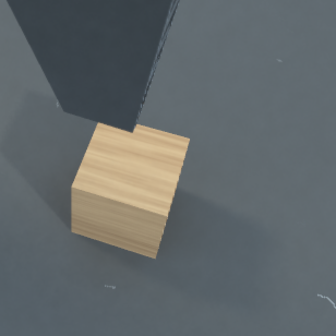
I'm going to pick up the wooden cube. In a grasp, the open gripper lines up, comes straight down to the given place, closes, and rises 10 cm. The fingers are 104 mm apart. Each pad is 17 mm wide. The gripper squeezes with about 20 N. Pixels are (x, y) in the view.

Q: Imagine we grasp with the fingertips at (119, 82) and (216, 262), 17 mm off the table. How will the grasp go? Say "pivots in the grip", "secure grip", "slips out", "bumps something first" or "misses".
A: slips out
